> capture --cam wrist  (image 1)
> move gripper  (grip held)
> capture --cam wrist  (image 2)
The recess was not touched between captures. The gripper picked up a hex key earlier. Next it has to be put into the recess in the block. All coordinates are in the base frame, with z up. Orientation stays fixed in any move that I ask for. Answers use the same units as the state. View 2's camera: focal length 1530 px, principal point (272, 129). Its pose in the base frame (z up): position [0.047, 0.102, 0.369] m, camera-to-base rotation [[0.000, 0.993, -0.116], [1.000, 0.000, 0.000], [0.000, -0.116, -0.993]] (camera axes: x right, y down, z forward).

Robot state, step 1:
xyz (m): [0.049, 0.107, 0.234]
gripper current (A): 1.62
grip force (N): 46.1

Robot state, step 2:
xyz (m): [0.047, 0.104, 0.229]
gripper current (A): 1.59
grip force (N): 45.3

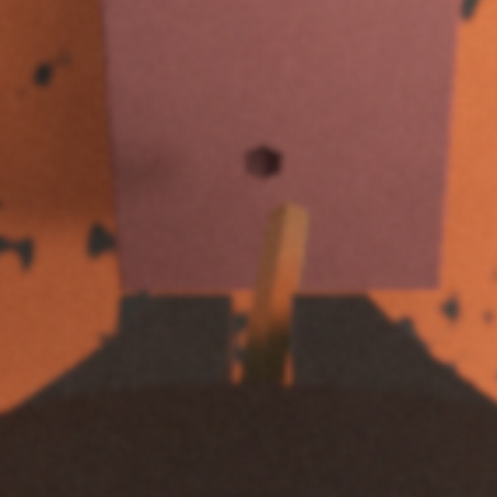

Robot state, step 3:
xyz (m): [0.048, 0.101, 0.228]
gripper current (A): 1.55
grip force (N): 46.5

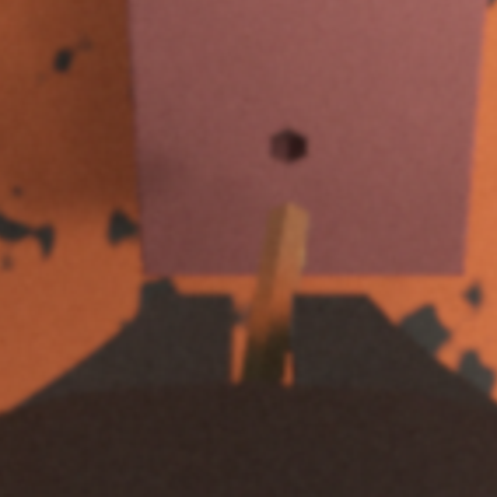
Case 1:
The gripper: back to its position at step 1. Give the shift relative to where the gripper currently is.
[0.001, 0.006, 0.006]
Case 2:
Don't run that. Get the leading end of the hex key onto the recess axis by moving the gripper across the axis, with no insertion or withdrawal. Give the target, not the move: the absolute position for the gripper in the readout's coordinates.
[0.047, 0.101, 0.229]
